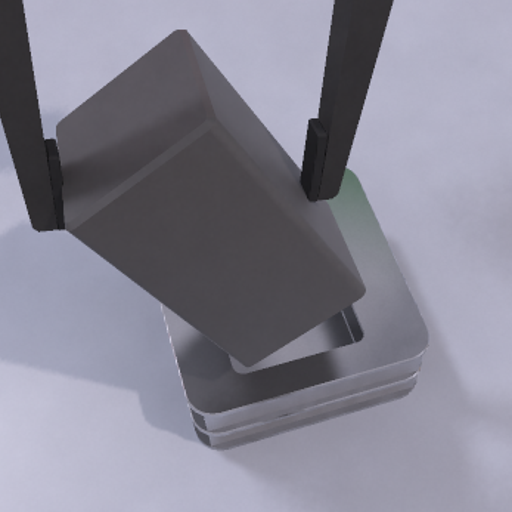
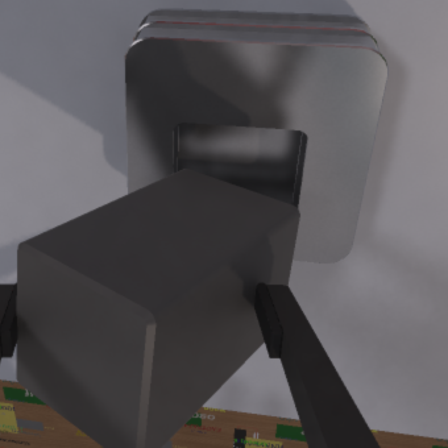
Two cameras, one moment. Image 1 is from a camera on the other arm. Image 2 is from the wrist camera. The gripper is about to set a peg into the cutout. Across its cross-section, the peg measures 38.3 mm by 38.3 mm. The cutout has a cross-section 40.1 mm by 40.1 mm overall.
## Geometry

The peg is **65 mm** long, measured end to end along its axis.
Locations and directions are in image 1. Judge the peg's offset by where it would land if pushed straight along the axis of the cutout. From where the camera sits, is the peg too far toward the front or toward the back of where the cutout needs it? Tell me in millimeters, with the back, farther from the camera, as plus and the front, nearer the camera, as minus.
-8 mm

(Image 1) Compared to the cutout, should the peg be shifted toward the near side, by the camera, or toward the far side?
Toward the far side, 8 mm.

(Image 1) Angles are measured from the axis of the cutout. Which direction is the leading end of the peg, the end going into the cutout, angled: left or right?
right

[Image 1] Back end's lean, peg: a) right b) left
b

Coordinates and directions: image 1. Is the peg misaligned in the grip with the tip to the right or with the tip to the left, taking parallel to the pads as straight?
Right

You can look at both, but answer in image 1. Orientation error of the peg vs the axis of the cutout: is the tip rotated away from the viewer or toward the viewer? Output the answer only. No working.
Toward

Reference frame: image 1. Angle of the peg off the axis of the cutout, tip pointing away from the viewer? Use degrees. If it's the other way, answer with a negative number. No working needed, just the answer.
-3
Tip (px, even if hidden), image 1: x=289, y=284
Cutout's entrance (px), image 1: x=281, y=301
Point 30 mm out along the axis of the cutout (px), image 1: x=280, y=241
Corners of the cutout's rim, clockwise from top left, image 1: x=200, y=265, x=323, y=234, x=367, y=339, x=235, y=376
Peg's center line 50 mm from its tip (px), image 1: x=171, y=168
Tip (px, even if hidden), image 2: x=231, y=244
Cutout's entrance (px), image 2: x=235, y=181
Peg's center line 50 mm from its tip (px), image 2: x=120, y=321
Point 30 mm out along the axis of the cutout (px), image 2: x=232, y=243
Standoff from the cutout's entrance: 21 mm
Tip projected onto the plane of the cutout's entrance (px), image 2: x=233, y=202
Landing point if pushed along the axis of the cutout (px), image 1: x=289, y=323

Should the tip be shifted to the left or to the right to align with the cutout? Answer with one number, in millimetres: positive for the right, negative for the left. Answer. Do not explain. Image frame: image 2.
0

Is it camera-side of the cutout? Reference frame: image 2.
No.

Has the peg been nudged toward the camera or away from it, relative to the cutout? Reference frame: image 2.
Away from it
